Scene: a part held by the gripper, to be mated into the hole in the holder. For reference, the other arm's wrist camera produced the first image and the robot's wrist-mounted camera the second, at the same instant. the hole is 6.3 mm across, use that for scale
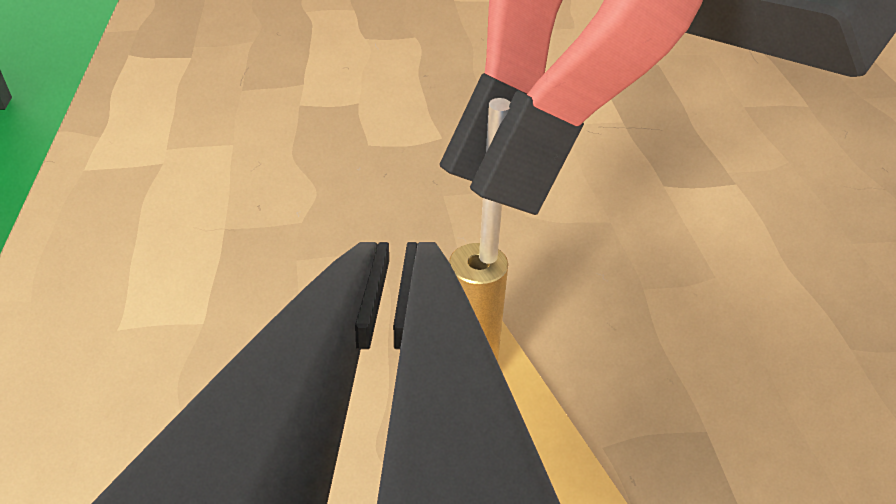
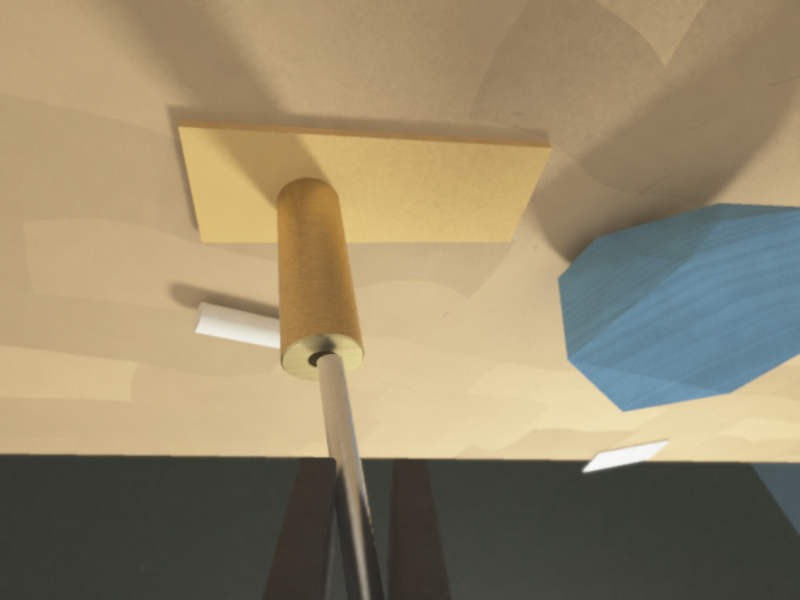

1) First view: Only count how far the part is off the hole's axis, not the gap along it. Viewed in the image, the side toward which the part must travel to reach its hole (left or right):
Left
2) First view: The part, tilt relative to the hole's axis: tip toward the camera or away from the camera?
Away
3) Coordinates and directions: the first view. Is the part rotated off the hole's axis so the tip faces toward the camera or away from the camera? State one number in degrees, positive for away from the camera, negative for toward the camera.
+3
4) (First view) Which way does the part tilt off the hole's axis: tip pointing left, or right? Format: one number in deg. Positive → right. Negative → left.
0
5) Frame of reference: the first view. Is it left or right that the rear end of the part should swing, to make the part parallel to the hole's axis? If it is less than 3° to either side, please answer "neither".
neither
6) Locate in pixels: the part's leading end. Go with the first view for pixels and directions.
[488, 256]
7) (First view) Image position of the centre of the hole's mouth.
[478, 261]
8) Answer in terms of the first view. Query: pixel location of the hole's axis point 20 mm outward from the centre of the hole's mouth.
[482, 208]
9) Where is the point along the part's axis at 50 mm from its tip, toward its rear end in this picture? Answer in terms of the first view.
[499, 112]
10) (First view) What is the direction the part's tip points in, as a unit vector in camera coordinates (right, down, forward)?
[-0.02, 0.70, 0.71]
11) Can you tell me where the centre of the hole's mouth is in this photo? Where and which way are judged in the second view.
[323, 360]
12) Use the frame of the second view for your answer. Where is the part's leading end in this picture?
[329, 361]
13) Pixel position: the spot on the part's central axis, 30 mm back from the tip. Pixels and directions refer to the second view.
[353, 518]
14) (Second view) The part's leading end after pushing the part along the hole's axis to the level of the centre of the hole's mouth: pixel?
[329, 353]
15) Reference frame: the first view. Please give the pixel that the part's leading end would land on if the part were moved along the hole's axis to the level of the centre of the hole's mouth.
[487, 261]
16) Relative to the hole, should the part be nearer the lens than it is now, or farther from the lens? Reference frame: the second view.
Farther
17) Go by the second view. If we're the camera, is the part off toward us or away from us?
toward us
